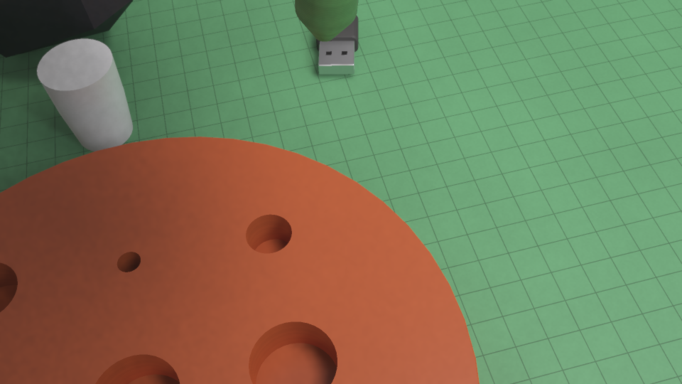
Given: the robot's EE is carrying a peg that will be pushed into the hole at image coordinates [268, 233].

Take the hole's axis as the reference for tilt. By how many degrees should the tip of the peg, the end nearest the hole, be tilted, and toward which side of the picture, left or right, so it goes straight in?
4.8° to the right
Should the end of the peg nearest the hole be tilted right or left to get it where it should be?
right
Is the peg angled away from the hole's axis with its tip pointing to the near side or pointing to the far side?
Far side
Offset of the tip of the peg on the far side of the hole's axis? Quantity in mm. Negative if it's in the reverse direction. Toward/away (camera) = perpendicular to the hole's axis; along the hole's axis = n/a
-14.1
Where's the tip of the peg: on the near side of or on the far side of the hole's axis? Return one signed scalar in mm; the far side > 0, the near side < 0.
-14.1
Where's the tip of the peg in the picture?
(324, 33)
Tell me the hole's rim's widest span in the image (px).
46 px
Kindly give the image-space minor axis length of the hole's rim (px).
38 px
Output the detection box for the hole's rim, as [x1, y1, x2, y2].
[245, 214, 291, 253]
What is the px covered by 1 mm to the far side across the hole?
3.2
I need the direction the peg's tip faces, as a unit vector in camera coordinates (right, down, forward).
[-0.07, 0.49, 0.87]
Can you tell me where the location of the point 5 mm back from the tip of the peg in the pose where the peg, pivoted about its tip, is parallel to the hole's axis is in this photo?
(322, 8)
